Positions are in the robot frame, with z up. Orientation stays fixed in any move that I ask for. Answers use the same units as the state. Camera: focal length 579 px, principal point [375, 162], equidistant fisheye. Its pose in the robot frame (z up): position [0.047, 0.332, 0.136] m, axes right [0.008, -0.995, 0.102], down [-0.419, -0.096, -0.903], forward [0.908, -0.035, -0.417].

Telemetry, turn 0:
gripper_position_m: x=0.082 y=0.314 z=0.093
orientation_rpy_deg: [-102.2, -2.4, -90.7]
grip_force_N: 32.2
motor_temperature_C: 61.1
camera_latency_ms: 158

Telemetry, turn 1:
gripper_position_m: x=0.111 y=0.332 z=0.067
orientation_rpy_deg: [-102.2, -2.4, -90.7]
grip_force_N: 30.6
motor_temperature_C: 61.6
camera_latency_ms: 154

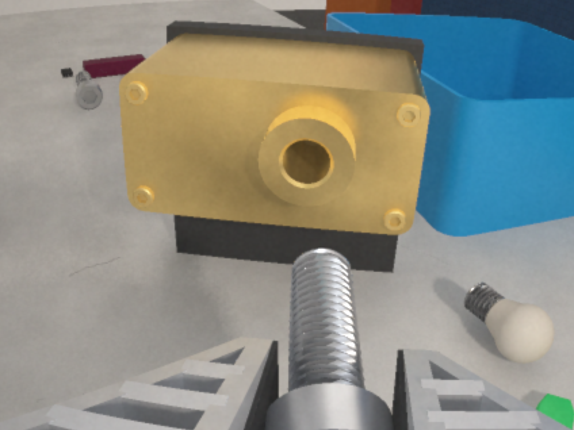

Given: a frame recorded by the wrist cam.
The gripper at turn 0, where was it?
x=0.082 y=0.314 z=0.093

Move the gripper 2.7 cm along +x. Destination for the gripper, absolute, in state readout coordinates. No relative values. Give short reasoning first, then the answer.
Now at x=0.111 y=0.332 z=0.067
Move by x=0.027 y=0.000 z=0.000
x: 0.111 + 0.027 = 0.138
y: 0.332 + 0.000 = 0.332
z: 0.067 + 0.000 = 0.067
Final answer: x=0.138 y=0.332 z=0.067

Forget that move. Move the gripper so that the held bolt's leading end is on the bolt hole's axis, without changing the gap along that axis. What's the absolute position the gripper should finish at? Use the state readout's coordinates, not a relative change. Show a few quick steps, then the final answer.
Now at x=0.111 y=0.332 z=0.067
Move by x=0.000 y=0.007 z=0.003
x: 0.111 + 0.000 = 0.111
y: 0.332 + 0.007 = 0.339
z: 0.067 + 0.003 = 0.070
Final answer: x=0.111 y=0.339 z=0.070
